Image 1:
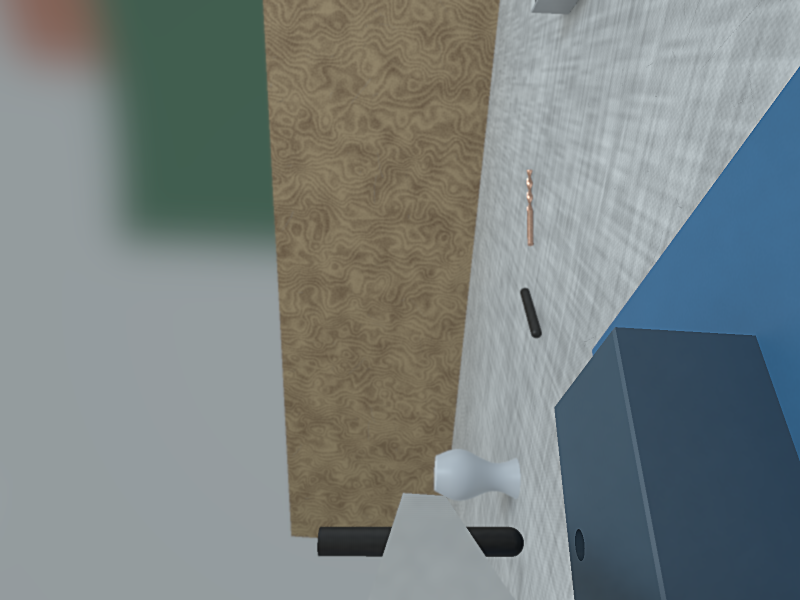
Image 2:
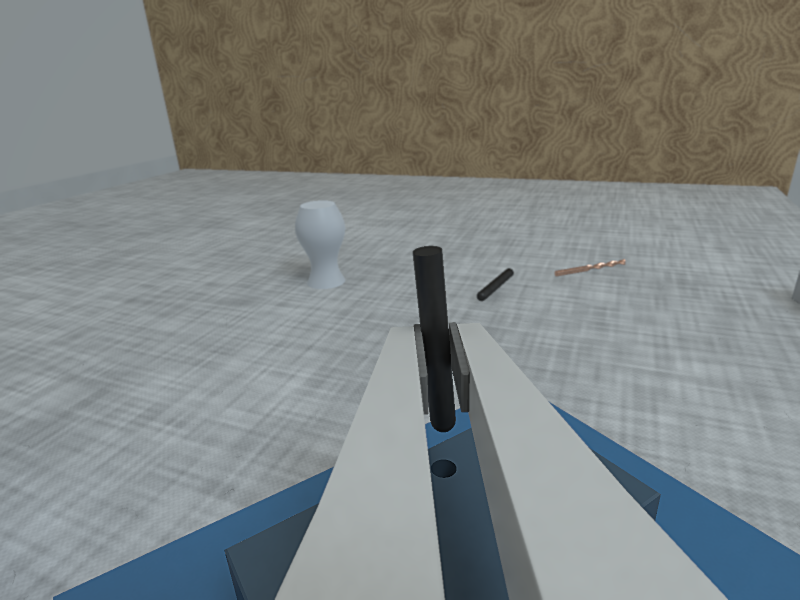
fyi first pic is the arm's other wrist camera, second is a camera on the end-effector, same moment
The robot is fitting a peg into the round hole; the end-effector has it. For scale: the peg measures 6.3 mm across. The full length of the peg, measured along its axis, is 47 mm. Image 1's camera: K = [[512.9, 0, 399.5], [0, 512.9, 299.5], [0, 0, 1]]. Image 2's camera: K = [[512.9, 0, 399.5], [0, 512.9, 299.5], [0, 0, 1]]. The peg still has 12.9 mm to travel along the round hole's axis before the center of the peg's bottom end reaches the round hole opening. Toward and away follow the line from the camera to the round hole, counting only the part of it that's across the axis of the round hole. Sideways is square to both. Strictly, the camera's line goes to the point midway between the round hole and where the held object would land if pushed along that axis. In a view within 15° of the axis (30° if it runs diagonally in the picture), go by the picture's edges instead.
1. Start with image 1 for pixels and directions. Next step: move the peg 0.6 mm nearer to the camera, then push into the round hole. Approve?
Not yet. That move goes the wrong way. Swing the peg's rear end 3 degrees toward the top of the picture, pivoting on its leading end. Move the peg 0.6 mm further from the camera. Then guide it straight in.
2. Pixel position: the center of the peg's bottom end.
(523, 541)
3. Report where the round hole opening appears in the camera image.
(579, 544)
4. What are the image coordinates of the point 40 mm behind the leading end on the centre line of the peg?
(348, 541)
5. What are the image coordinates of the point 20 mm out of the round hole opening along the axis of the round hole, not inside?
(491, 538)
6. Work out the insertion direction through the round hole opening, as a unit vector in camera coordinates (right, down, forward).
[1.00, 0.06, -0.02]
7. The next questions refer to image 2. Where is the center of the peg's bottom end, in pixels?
(443, 429)
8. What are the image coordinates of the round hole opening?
(443, 468)
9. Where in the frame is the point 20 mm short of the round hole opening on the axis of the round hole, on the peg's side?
(442, 404)
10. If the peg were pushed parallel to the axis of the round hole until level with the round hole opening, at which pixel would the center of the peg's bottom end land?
(444, 470)
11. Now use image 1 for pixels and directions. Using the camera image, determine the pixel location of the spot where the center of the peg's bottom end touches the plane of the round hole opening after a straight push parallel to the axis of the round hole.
(580, 545)
